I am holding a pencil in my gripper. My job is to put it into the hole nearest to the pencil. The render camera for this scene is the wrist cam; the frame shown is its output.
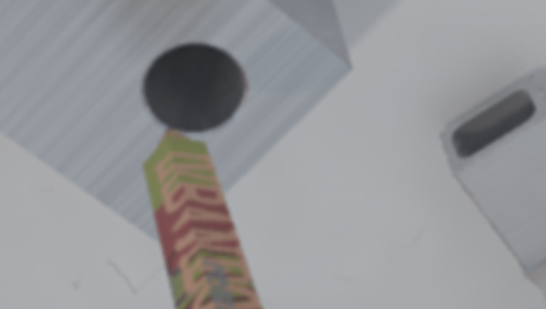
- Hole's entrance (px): (194, 90)
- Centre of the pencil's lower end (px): (169, 131)
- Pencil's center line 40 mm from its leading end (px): (212, 281)
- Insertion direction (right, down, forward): [-0.10, -0.52, 0.85]
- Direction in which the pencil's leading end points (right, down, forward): [-0.16, -0.36, 0.92]
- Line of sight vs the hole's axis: 28 degrees
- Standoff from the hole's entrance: 10 mm
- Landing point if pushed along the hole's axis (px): (165, 89)
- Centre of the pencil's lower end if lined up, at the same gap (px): (199, 133)
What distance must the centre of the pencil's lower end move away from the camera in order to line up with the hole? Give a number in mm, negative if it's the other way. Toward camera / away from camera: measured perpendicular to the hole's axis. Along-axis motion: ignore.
+1
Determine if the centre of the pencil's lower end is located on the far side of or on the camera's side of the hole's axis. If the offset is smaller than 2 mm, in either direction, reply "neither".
neither
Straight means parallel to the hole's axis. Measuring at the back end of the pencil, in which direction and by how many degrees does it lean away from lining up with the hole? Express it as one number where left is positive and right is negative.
-4°
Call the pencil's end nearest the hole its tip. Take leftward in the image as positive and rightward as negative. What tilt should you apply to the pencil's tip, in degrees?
-4°
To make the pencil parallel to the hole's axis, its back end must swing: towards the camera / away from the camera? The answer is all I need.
Away
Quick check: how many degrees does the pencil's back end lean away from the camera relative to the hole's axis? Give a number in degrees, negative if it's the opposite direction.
-10
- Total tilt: 11 degrees
